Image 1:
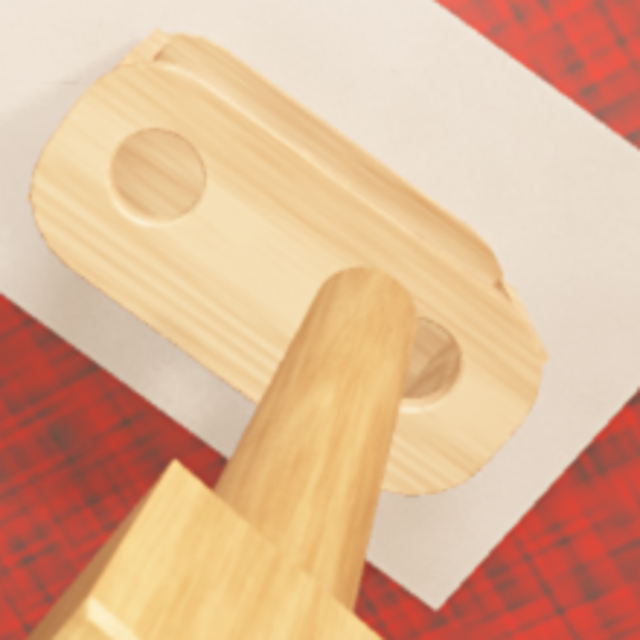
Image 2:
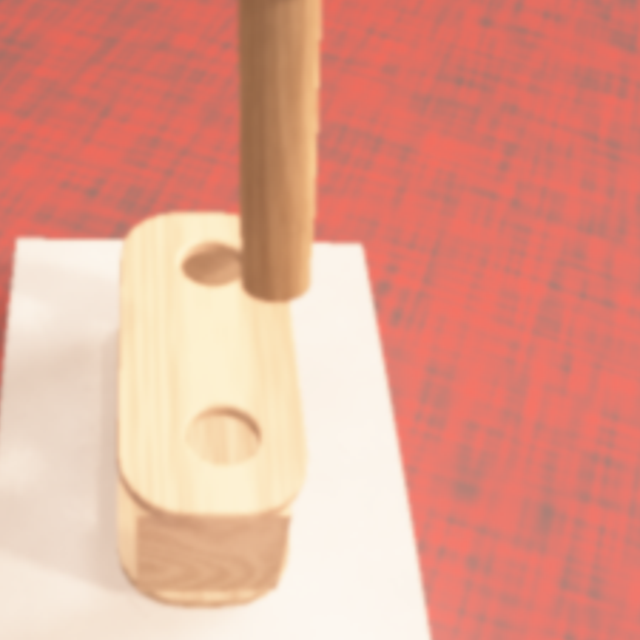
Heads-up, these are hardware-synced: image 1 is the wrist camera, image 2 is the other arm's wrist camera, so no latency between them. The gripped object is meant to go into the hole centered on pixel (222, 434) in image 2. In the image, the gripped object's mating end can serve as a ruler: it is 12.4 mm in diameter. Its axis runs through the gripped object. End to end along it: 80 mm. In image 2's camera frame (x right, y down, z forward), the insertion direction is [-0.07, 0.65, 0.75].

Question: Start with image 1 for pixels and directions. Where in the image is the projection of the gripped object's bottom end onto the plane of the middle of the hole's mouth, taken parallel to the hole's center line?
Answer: (357, 252)

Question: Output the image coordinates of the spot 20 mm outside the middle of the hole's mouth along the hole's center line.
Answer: (425, 437)

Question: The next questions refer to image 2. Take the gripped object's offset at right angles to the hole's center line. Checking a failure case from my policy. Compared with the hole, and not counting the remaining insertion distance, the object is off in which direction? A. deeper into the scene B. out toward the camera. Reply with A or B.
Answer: A

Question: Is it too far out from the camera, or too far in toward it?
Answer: Too far out from the camera, 17 mm.

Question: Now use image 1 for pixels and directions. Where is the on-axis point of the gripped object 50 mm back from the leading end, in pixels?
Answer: (275, 558)

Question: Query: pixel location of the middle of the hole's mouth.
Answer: (411, 364)

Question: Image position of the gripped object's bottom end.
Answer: (364, 317)

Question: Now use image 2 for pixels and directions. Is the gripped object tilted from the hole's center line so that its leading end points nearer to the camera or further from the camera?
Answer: nearer

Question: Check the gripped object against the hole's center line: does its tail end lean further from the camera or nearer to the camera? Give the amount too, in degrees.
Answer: further, 8.5 degrees

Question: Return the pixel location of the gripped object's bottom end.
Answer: (275, 282)

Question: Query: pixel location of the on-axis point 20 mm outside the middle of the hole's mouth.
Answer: (229, 361)

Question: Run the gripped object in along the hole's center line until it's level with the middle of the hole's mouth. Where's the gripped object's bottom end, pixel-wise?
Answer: (263, 367)

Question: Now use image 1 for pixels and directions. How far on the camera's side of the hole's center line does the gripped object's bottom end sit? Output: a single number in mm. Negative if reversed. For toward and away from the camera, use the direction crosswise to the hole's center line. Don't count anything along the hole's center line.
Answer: 17

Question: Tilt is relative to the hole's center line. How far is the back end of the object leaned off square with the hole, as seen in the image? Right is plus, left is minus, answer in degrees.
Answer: -9.4°

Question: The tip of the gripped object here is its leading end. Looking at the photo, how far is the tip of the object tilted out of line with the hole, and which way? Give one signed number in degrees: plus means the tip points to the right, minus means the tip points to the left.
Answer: 9.4°
